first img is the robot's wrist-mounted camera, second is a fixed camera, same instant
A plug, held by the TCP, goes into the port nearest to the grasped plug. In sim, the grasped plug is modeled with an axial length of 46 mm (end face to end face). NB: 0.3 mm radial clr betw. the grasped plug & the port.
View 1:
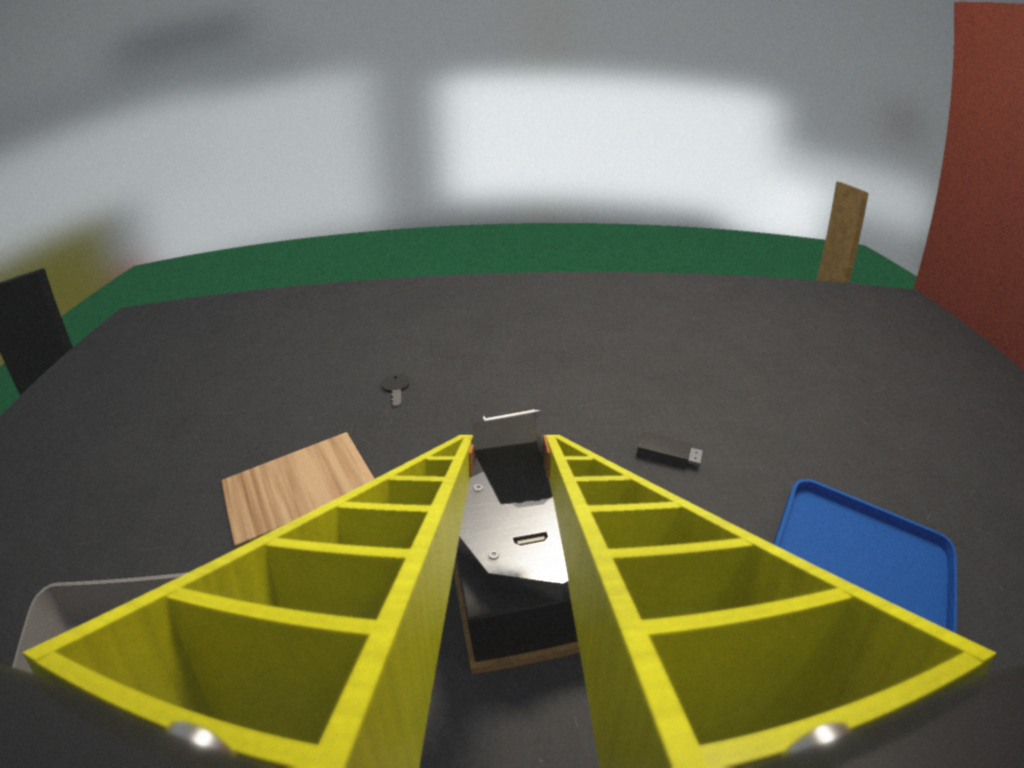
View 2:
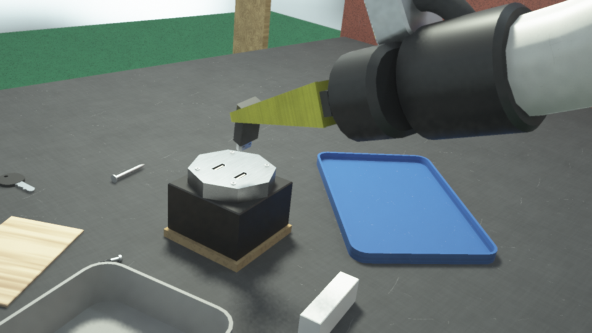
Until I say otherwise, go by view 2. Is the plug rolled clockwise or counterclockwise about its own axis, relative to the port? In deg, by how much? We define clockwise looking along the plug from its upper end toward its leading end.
clockwise, 12°
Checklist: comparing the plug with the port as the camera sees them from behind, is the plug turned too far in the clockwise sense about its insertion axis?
Yes
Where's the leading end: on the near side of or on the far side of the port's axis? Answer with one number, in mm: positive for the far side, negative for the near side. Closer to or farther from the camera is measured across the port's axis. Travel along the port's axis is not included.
-3
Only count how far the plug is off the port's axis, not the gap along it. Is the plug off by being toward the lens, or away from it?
Toward the lens, 3 mm.
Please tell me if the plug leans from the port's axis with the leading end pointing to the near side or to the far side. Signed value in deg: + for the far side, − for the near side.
19
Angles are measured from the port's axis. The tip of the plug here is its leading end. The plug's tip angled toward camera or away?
away
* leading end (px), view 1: (530, 500)
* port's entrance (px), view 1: (531, 539)
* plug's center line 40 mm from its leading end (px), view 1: (507, 442)
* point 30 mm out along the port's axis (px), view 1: (532, 489)
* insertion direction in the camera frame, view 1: [0.02, 0.84, 0.55]
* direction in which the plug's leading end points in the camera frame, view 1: [0.20, 0.64, 0.74]
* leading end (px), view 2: (244, 147)
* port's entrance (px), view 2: (240, 175)
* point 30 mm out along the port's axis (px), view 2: (242, 142)
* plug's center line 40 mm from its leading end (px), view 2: (249, 109)
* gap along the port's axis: 27 mm
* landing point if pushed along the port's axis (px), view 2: (242, 177)
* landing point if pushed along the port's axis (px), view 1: (529, 545)
